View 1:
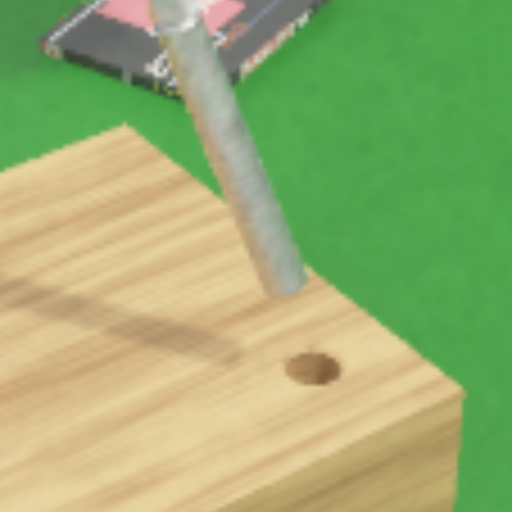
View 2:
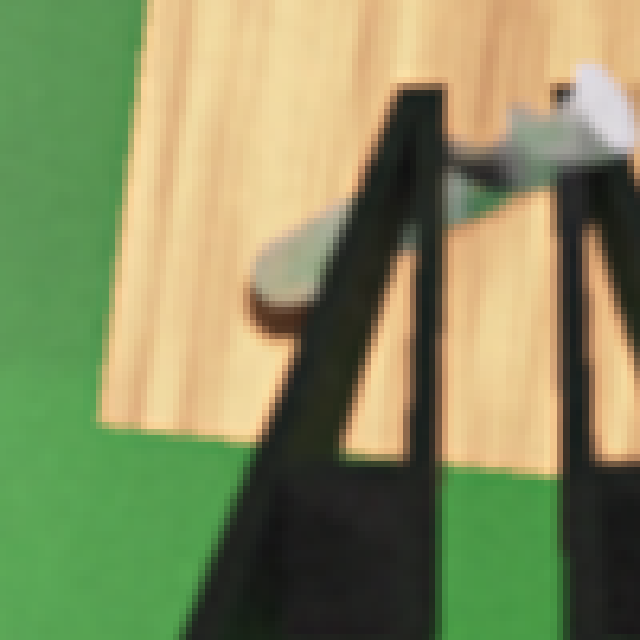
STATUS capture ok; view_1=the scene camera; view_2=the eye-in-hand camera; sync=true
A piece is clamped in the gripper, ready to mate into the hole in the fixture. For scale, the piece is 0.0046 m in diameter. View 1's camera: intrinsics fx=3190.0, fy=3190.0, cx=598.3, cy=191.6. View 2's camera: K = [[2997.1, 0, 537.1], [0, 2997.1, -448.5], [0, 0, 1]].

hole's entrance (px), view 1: (313, 365)
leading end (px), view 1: (287, 286)
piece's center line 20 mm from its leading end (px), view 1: (218, 120)
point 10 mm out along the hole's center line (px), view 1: (318, 284)
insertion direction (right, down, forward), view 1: [-0.09, 0.82, 0.57]
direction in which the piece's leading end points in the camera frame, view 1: [0.27, 0.80, 0.54]
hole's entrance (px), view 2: (283, 301)
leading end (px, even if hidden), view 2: (282, 271)
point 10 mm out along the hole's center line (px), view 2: (273, 323)
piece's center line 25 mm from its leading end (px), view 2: (370, 226)
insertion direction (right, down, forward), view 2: [-0.01, 0.10, 0.99]
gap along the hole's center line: 11.2 mm
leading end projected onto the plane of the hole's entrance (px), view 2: (294, 249)
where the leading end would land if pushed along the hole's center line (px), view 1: (282, 376)
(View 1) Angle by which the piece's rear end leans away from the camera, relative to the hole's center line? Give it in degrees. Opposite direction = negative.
1.4
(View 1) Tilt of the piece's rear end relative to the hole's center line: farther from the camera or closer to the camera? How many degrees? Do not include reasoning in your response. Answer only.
1.4° farther
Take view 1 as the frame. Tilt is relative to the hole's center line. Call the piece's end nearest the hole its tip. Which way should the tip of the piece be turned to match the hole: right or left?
Left
